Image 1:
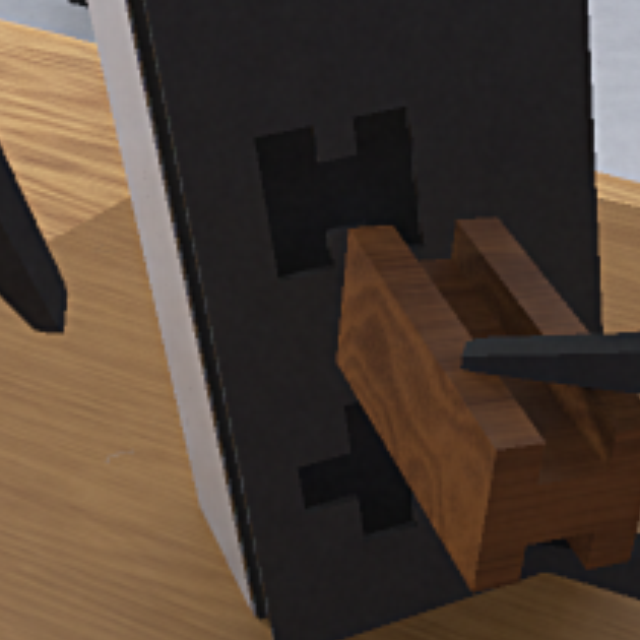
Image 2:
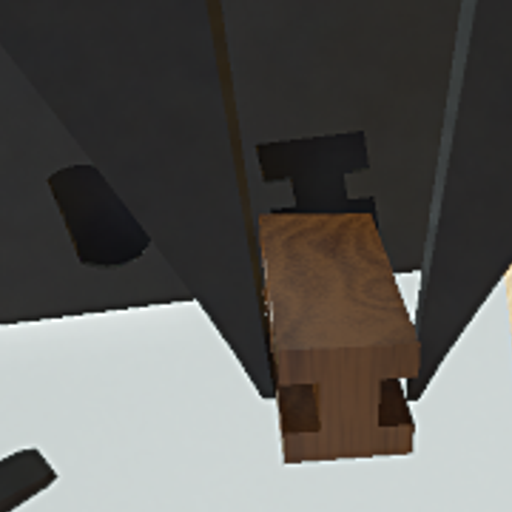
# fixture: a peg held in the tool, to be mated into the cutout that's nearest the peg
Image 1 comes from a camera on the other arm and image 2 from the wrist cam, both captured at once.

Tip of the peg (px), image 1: (416, 289)
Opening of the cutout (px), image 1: (343, 195)
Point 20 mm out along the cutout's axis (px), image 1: (386, 245)
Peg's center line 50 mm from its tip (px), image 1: (566, 508)
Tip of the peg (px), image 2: (316, 265)
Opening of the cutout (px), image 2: (319, 190)
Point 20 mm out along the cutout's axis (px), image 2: (318, 226)
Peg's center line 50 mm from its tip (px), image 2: (349, 405)
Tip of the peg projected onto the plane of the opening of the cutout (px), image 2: (319, 194)
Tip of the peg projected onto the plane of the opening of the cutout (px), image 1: (336, 195)
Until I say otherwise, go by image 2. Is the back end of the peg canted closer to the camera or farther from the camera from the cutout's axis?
Closer
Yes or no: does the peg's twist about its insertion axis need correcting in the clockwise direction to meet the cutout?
No
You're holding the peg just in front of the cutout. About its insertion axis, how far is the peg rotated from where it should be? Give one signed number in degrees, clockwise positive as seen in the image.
+9.9°
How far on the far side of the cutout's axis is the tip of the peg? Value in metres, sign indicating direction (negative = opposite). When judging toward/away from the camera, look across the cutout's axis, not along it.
0.0011
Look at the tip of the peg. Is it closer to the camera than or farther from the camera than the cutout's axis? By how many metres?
Farther, 0.0011 m
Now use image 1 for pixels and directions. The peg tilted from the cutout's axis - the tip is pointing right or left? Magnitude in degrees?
0.0°
